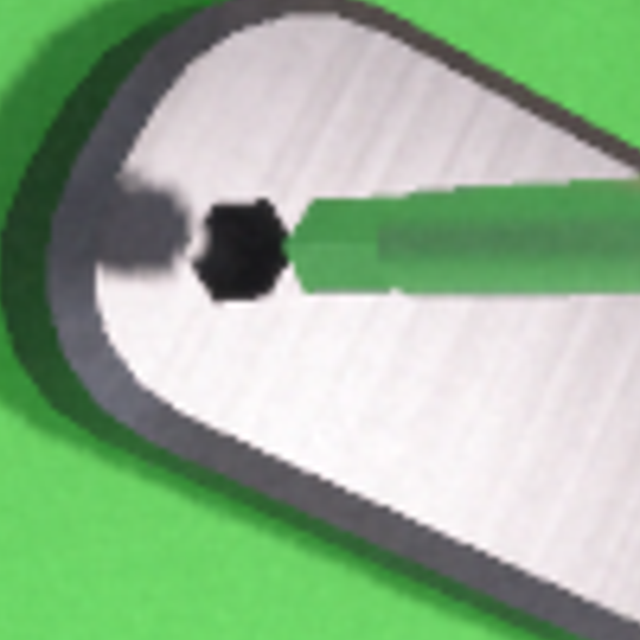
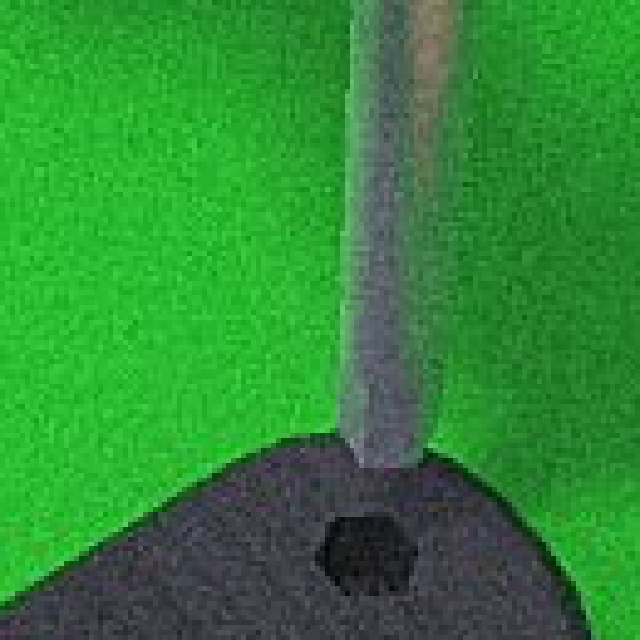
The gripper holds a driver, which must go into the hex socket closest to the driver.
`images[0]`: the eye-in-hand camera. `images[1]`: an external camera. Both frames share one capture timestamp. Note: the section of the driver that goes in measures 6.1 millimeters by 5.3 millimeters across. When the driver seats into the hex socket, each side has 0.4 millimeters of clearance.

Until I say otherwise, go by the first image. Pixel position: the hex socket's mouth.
(241, 250)
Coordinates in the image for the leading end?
(327, 246)
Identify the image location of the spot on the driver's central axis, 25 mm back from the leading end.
(583, 237)
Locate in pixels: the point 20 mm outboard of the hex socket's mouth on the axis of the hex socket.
(382, 242)
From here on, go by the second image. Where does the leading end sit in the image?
(387, 430)
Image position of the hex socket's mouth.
(367, 555)
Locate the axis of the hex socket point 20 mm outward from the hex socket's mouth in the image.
(397, 366)
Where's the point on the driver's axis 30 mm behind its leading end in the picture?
(406, 148)
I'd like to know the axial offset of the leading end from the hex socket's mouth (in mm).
13.3 mm
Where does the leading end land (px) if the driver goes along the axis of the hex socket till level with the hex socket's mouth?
(367, 551)
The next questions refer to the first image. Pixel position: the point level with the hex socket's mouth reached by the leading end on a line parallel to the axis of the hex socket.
(237, 252)
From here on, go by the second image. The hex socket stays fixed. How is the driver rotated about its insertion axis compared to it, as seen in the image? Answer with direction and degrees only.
clockwise 6 degrees
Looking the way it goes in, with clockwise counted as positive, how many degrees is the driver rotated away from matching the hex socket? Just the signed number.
+6
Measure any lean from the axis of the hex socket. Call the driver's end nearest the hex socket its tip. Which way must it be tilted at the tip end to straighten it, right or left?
left
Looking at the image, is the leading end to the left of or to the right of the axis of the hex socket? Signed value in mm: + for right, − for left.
0.0
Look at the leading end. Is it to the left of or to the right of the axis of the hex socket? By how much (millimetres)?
0.0 mm
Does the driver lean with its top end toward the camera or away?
toward
